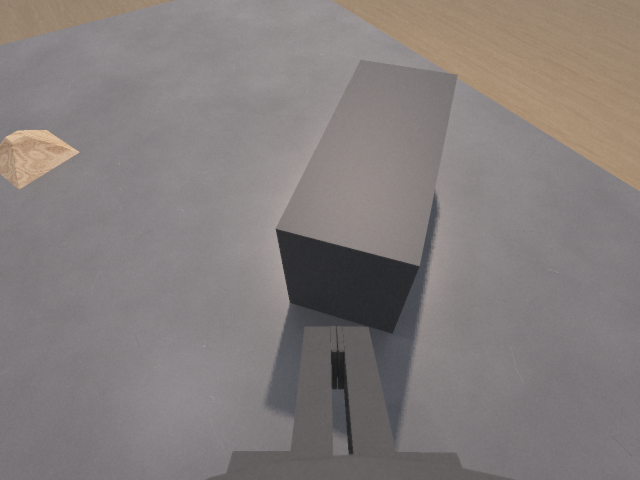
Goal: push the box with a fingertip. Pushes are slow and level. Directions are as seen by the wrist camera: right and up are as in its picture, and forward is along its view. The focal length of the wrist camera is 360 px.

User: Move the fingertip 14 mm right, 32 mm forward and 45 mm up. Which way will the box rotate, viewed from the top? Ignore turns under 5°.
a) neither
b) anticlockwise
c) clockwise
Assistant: a

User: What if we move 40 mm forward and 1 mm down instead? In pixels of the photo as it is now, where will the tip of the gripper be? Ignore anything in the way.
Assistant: (332, 320)

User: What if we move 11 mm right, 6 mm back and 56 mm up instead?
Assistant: (370, 180)

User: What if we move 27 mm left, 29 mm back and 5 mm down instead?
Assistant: (240, 394)

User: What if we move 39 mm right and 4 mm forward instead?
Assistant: (444, 340)

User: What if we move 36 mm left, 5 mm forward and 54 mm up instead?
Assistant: (236, 189)

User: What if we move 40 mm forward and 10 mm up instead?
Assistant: (332, 295)

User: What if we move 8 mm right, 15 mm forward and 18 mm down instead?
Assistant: (355, 378)

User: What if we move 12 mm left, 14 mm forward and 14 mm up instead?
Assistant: (304, 297)
